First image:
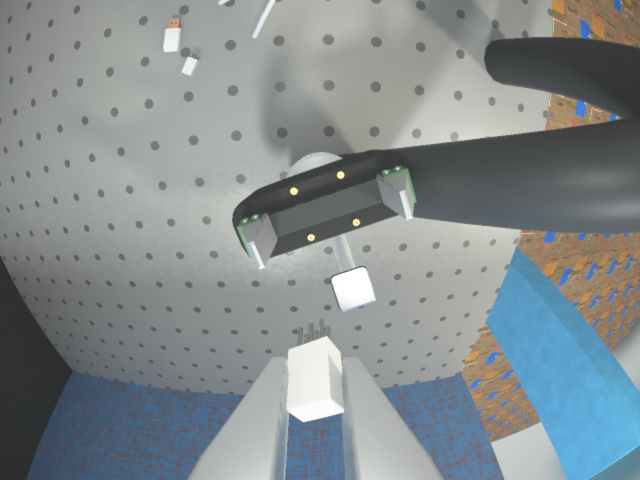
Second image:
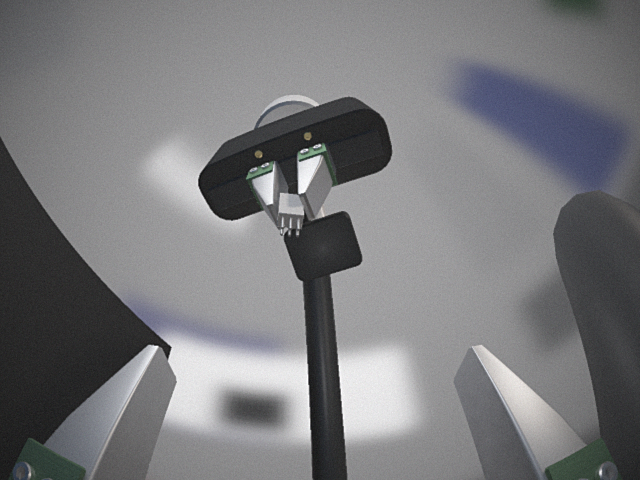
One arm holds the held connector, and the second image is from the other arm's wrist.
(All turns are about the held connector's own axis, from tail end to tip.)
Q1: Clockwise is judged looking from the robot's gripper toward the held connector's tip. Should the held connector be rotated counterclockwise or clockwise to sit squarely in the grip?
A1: clockwise
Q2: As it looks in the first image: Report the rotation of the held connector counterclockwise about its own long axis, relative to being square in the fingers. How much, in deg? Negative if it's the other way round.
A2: 29
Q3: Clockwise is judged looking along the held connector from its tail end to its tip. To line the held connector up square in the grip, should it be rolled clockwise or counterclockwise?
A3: clockwise
